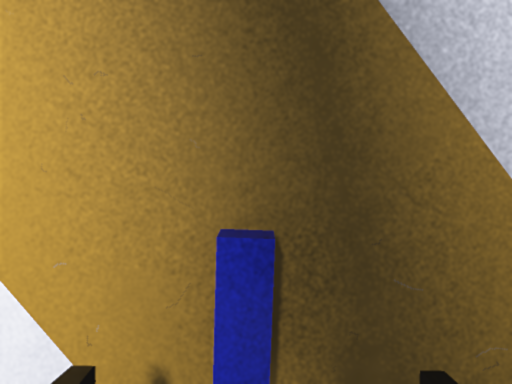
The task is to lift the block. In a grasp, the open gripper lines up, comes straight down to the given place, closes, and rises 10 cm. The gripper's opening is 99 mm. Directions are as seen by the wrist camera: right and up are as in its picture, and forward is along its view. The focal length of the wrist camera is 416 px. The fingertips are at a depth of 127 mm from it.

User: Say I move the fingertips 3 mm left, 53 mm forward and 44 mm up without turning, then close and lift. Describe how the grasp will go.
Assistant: The fingers miss it, and close on air.

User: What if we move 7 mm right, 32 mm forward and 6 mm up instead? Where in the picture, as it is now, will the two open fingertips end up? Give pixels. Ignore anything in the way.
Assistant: [146, 322] and [405, 325]

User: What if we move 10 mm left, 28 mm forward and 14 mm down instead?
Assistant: [96, 378] and [362, 382]

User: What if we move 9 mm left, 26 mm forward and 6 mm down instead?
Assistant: [98, 359] and [367, 363]

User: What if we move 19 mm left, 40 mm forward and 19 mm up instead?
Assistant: [86, 283] and [331, 287]
